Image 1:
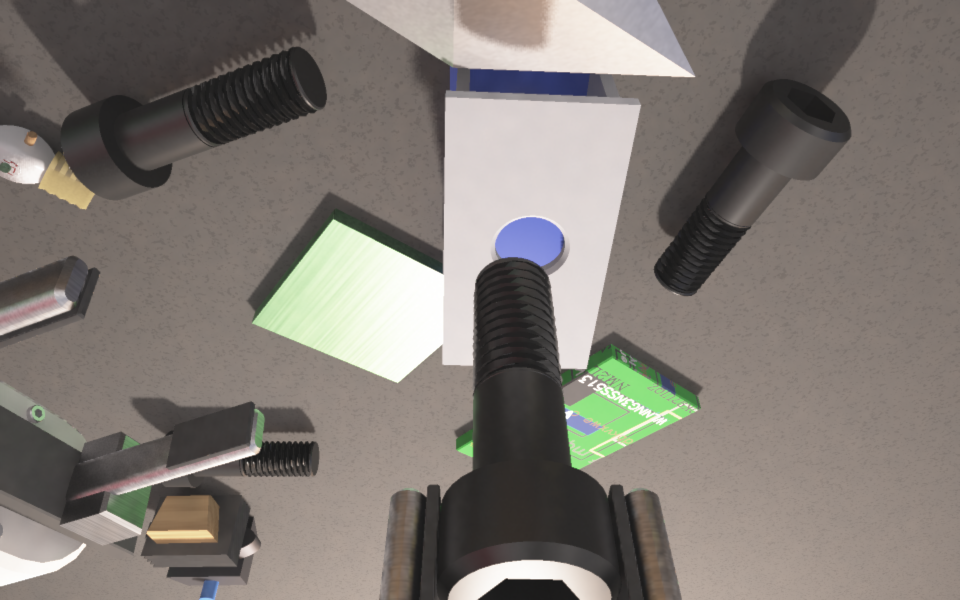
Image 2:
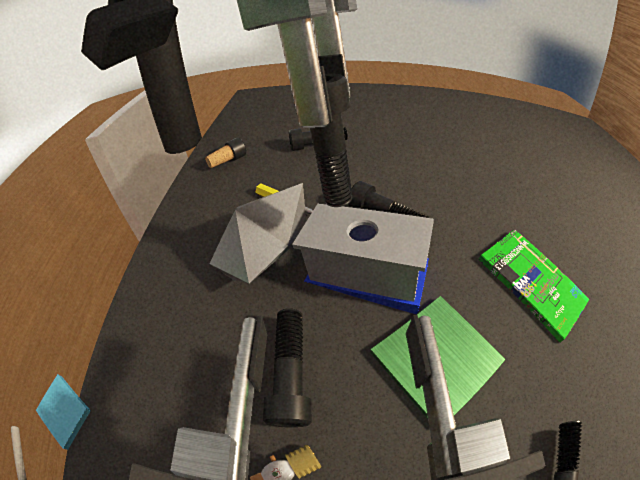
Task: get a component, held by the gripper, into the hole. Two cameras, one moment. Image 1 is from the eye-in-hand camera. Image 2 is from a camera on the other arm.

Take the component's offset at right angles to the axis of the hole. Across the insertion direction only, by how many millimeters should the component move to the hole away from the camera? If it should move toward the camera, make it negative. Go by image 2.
+2 mm

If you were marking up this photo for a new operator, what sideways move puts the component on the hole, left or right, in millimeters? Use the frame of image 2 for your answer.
Right, 12 mm
